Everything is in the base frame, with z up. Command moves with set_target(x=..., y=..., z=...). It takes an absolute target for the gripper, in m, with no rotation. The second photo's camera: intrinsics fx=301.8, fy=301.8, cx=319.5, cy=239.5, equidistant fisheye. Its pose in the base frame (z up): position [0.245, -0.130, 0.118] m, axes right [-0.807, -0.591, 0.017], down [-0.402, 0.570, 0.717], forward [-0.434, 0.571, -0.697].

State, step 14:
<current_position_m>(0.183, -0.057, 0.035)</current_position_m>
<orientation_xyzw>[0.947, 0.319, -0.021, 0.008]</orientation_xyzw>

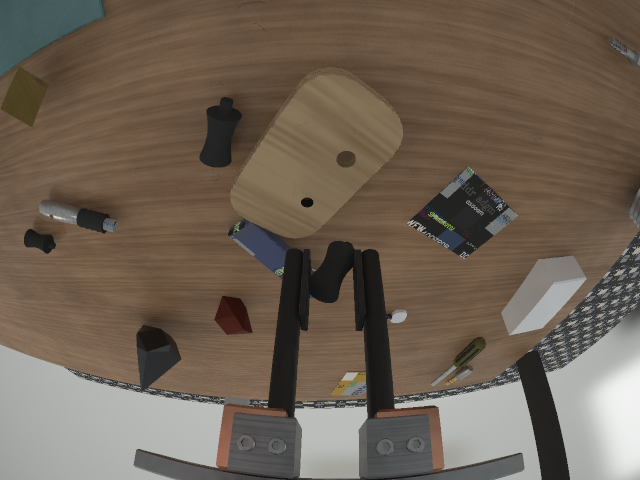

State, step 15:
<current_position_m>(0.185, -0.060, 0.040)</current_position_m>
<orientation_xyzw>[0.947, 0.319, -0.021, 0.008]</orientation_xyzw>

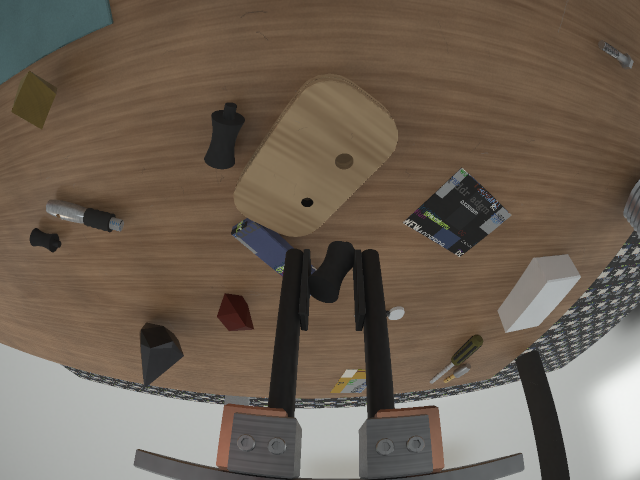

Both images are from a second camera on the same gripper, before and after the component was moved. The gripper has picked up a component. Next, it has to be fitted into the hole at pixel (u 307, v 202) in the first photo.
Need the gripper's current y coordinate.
-0.060 m

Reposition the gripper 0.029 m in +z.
set_target(x=0.185, y=-0.060, z=0.069)
